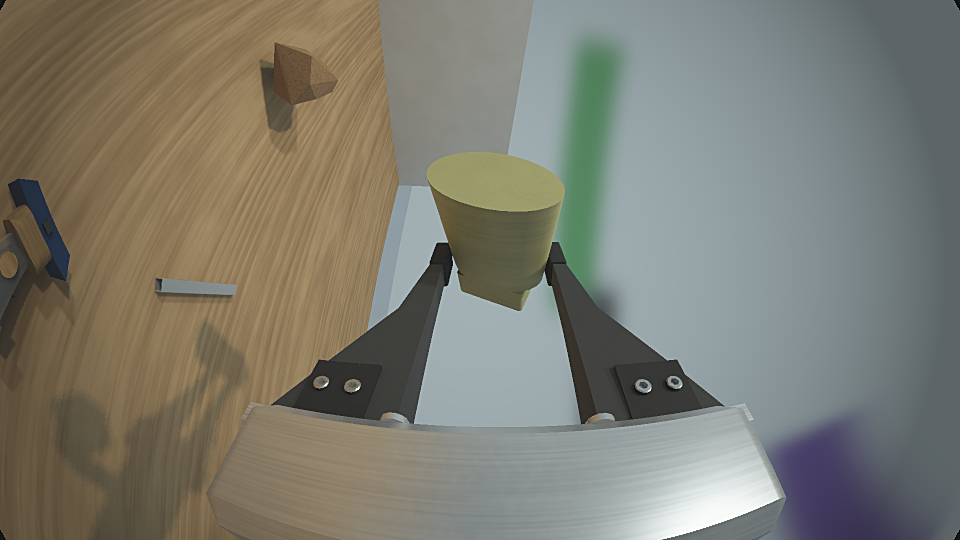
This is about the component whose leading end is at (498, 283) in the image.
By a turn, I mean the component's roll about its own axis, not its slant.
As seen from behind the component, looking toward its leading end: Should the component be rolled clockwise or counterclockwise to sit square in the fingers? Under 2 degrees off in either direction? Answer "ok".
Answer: Counterclockwise
